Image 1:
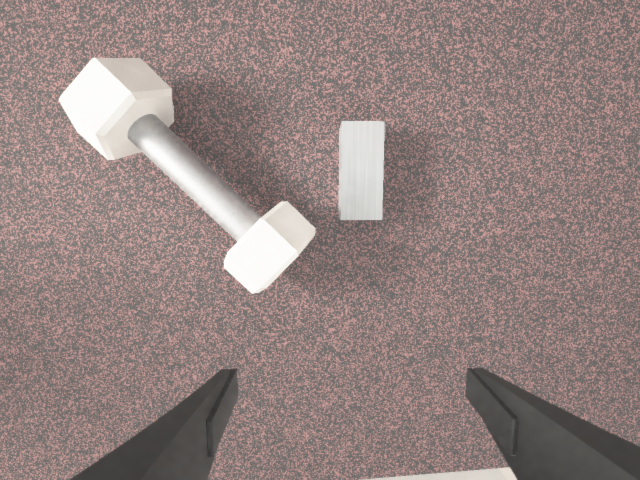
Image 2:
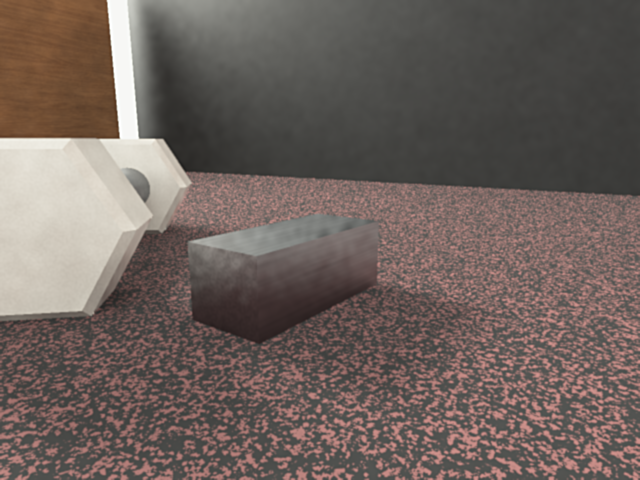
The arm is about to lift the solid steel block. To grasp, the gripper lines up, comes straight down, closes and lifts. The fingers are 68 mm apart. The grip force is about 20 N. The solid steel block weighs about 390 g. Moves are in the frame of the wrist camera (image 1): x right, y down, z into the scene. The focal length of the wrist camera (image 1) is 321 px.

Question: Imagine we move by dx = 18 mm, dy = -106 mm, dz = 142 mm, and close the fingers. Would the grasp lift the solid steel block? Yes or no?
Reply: Yes

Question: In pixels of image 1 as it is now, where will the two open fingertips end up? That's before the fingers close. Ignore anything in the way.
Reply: (311, 154) and (402, 154)

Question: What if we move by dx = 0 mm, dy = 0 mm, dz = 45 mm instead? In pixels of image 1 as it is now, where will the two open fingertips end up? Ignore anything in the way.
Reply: (264, 336) and (419, 336)
